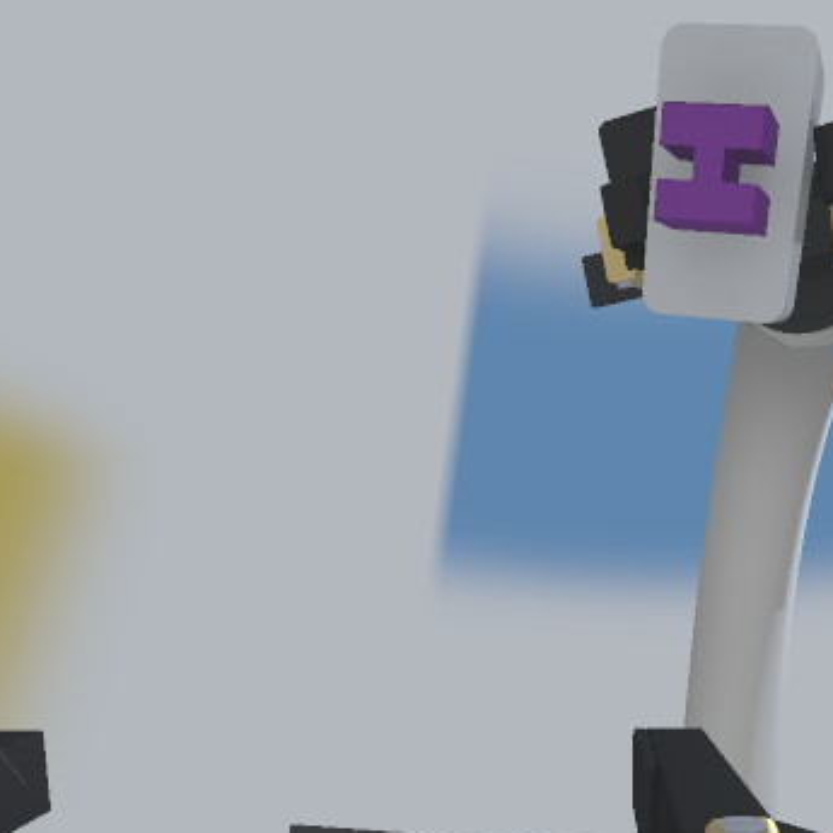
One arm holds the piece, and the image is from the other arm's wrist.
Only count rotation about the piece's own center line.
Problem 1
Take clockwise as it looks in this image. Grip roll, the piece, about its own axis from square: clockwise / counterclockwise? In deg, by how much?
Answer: 16° clockwise
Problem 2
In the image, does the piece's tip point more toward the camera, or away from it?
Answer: toward
